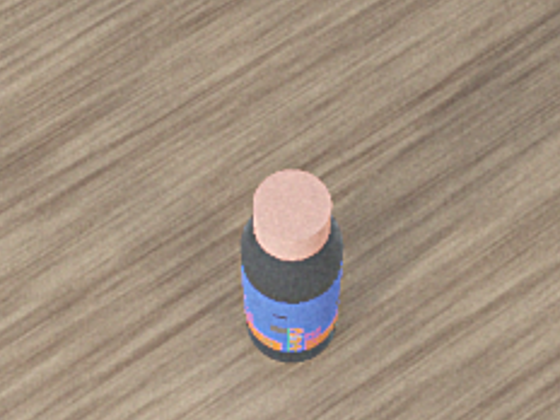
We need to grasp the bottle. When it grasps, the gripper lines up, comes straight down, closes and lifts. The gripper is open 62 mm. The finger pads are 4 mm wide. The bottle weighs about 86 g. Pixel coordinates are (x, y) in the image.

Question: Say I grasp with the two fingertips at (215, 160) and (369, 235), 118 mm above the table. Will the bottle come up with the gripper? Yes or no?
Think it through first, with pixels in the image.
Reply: Way in: clear.
Between the pads: nothing. They close 2 mm short of it.
Answer: No
